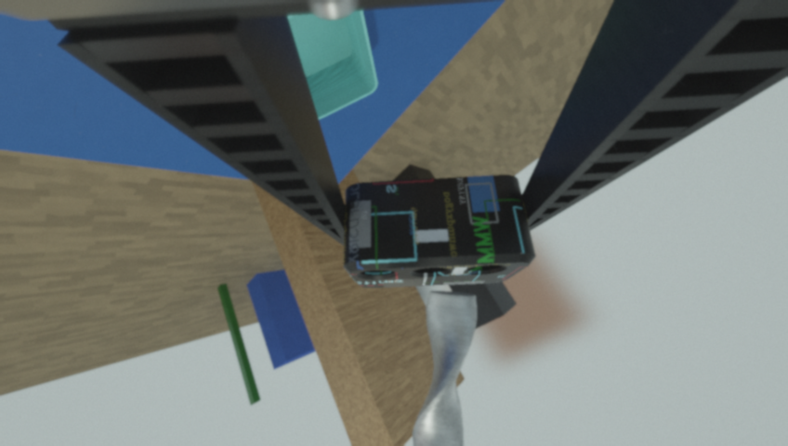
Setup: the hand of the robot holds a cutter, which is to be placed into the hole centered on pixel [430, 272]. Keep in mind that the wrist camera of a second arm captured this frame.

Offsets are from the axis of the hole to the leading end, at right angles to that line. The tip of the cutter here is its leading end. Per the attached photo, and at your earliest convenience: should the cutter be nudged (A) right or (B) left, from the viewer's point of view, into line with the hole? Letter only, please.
B
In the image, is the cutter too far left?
No
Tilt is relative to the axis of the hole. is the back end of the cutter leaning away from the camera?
yes
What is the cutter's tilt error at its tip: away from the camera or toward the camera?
The tip is off by 18.1° toward the camera.
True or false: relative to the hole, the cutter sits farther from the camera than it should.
False
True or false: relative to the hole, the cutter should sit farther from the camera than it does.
True
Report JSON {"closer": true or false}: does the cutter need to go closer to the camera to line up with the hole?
{"closer": false}
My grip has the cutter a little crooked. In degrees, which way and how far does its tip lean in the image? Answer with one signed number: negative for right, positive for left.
-11.5°
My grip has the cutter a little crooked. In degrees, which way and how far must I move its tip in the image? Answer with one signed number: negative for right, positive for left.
11.5°
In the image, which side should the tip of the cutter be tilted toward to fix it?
Left
